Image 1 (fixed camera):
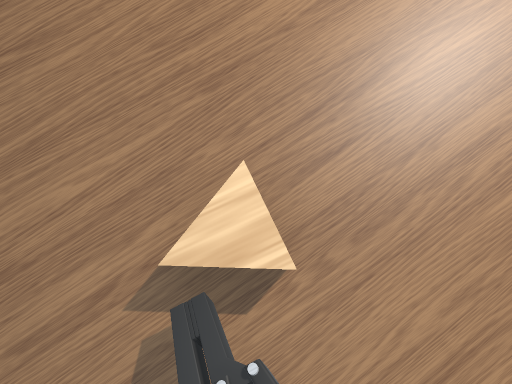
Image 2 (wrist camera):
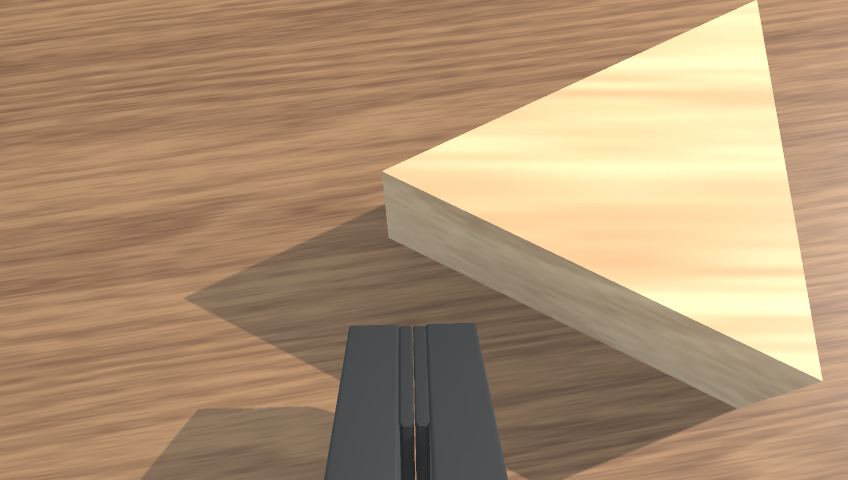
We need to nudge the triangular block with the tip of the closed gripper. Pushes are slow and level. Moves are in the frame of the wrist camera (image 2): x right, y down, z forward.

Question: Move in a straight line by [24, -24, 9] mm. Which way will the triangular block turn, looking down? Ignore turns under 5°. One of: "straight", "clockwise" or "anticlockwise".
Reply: clockwise

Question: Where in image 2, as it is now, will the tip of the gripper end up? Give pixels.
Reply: [545, 219]
